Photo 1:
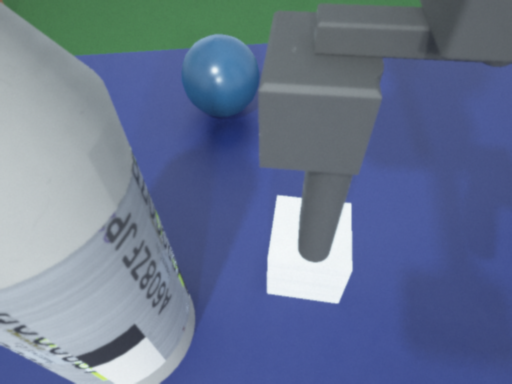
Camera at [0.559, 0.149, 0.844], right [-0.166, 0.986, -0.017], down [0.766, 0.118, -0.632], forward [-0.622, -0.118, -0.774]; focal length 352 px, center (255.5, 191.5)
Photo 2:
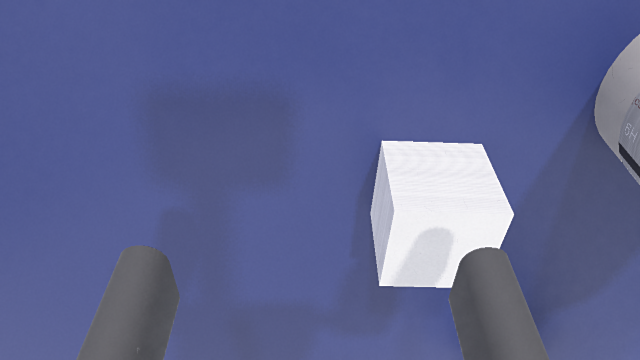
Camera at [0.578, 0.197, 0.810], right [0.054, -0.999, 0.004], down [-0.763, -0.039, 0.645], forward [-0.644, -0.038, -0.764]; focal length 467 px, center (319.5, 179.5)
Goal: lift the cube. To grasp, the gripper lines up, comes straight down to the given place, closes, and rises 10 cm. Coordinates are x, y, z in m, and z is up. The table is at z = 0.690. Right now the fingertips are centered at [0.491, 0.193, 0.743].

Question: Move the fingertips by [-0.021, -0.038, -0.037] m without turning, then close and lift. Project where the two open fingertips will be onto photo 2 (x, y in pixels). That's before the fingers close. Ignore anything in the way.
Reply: [331, 229] and [529, 230]

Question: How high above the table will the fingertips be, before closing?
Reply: 0.016 m

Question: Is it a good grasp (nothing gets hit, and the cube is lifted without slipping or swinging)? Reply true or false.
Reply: true

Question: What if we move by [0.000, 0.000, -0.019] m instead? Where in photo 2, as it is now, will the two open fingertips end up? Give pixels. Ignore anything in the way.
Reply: [192, 219] and [437, 220]

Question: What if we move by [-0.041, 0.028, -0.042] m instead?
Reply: [139, 252] and [322, 253]

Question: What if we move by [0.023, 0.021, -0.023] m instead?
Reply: [93, 133] and [366, 135]

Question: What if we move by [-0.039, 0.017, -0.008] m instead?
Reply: [142, 339] and [360, 340]

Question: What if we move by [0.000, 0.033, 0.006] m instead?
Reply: [17, 294] and [312, 295]

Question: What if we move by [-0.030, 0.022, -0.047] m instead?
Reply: [154, 221] and [339, 221]

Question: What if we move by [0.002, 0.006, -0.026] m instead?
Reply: [172, 193] and [411, 195]
